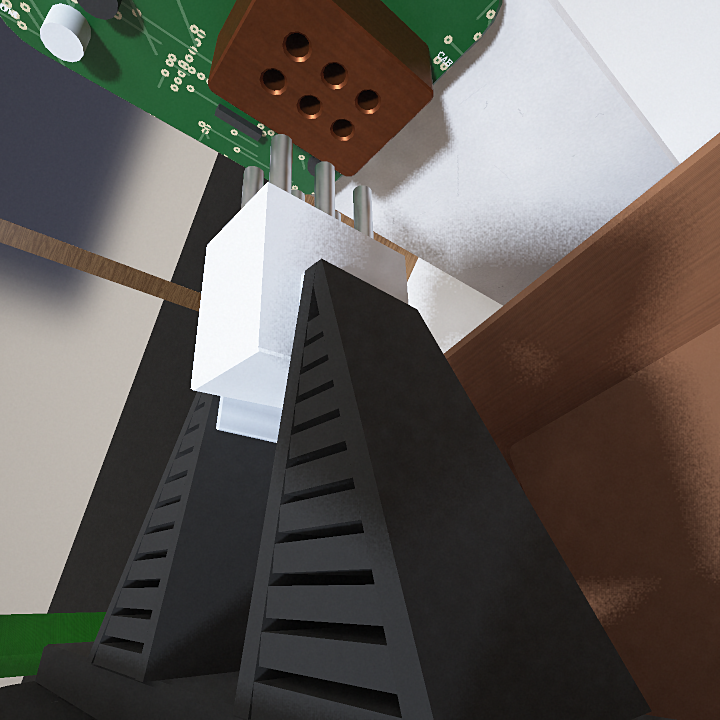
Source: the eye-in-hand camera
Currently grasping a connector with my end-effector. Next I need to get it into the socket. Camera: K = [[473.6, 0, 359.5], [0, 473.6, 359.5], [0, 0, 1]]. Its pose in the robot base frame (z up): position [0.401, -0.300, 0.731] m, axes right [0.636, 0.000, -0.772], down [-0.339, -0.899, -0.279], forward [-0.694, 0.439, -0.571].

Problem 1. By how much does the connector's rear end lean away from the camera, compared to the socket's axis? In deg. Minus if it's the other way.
3.4
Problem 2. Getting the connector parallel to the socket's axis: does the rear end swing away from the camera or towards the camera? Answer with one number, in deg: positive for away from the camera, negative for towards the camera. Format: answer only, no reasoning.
-3.4
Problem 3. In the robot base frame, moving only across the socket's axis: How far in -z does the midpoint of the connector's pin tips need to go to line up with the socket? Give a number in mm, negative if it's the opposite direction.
1
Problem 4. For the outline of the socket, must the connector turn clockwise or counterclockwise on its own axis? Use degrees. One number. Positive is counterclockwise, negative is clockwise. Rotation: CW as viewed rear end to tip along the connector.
2.4
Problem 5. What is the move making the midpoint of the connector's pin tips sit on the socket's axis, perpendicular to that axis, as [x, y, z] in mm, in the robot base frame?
[0.0, 0.0, -1.4]
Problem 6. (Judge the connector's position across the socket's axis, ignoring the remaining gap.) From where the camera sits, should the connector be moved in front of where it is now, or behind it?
behind
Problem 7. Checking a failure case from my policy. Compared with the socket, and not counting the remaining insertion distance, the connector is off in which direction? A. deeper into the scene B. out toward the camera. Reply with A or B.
B
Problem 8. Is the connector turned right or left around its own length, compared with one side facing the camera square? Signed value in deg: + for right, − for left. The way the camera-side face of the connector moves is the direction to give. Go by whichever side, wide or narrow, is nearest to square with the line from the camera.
35.6
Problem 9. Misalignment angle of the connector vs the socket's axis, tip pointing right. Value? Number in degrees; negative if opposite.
-2.1
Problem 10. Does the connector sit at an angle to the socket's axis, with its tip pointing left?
yes
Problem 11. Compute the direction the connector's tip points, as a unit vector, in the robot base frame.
[0.03, 1.00, 0.06]
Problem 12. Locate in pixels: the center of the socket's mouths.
(321, 92)
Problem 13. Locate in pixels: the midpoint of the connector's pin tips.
(309, 183)
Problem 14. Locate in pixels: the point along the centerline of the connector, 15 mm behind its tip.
(308, 260)
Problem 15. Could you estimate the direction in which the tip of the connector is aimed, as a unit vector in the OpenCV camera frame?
[-0.03, -0.92, 0.38]
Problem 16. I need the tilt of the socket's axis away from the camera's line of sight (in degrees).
34.7 degrees
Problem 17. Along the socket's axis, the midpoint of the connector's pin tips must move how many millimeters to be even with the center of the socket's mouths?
24 mm
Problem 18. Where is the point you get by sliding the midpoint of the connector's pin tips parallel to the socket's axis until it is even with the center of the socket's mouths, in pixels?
(315, 87)
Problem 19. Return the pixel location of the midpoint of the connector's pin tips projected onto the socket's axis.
(316, 186)
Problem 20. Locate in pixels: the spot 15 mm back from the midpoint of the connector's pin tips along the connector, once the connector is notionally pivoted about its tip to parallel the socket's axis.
(305, 256)
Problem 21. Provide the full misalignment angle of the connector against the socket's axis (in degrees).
4.0 degrees
